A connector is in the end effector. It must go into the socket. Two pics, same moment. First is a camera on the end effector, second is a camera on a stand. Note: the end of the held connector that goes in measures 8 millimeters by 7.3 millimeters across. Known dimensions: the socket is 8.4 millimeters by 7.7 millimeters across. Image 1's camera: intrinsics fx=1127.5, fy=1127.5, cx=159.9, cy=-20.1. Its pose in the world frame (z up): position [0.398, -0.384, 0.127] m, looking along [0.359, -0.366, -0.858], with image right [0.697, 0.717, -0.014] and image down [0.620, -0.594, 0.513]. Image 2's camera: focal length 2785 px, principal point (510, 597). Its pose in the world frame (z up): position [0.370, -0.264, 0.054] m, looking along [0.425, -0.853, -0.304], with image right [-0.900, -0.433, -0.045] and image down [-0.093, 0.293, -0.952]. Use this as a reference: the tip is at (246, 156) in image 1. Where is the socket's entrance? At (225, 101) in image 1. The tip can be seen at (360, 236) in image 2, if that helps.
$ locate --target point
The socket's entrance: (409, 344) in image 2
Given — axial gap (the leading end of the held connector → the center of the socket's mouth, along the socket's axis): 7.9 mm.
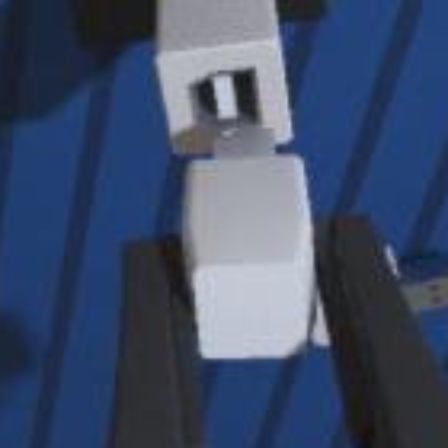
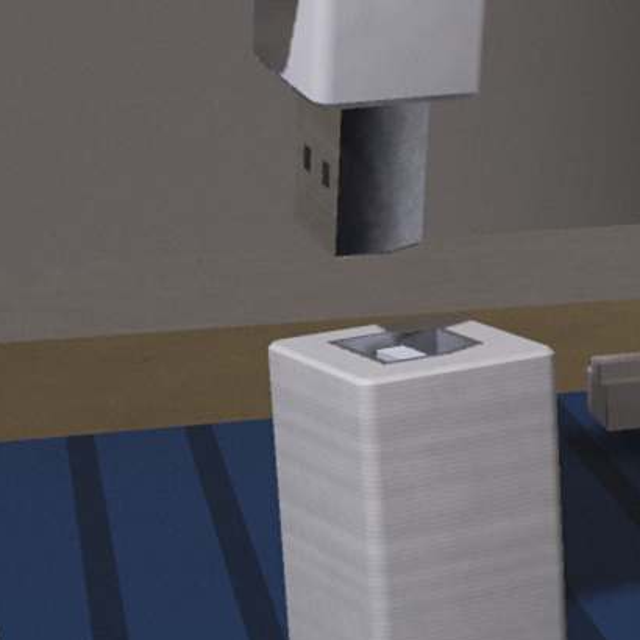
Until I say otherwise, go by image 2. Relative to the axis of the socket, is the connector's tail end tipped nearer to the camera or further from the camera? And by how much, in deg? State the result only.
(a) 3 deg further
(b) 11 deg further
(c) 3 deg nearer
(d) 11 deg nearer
d

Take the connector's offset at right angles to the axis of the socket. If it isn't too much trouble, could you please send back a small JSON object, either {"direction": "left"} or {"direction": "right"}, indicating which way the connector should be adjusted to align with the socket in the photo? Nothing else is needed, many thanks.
{"direction": "right"}

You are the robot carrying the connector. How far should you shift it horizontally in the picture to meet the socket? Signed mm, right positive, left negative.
+3.1 mm

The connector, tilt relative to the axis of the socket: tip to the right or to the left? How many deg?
left, 6 deg

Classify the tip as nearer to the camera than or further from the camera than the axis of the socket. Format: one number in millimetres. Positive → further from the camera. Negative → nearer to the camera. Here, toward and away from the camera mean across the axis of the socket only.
1.9

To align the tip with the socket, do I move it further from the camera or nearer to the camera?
nearer

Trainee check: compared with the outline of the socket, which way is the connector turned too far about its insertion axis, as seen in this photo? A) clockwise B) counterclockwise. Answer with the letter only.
A
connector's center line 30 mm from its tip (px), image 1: (250, 299)
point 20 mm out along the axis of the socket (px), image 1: (231, 206)
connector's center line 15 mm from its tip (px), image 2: (369, 36)
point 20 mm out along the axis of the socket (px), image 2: (393, 69)
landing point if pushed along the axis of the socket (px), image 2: (366, 341)
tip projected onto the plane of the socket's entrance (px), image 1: (243, 117)

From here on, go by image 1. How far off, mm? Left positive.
-2.2 mm
